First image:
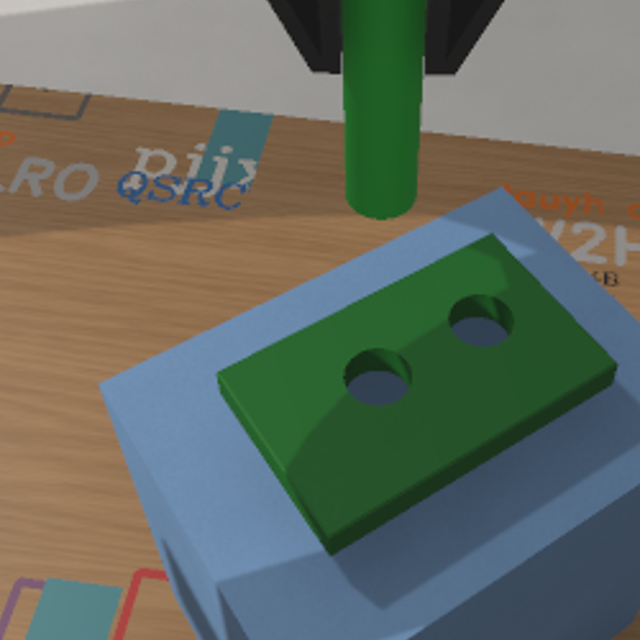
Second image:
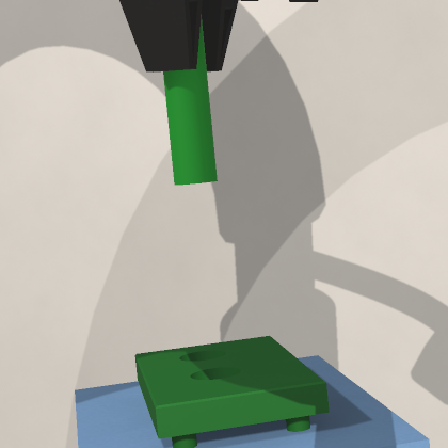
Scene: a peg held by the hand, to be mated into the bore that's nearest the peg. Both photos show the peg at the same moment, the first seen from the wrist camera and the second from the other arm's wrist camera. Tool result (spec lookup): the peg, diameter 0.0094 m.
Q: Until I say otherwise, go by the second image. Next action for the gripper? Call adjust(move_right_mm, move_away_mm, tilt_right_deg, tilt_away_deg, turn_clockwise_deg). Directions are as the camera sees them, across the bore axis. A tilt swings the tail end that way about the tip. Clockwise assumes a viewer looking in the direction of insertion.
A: adjust(0.3, -0.3, 0, 0, 0)
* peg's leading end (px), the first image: (381, 193)
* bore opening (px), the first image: (378, 376)
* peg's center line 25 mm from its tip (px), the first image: (383, 38)
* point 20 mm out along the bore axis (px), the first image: (379, 299)
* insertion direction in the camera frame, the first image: [-0.04, 0.63, 0.77]
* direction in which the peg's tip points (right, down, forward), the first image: [-0.04, 0.63, 0.77]
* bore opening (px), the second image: (215, 373)
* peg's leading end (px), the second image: (195, 183)
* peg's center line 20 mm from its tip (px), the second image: (186, 90)
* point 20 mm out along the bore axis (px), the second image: (206, 283)
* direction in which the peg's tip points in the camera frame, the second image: [0.09, 0.99, 0.06]
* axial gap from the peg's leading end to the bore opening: 42.1 mm
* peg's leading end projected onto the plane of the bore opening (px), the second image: (214, 373)
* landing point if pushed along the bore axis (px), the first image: (378, 374)
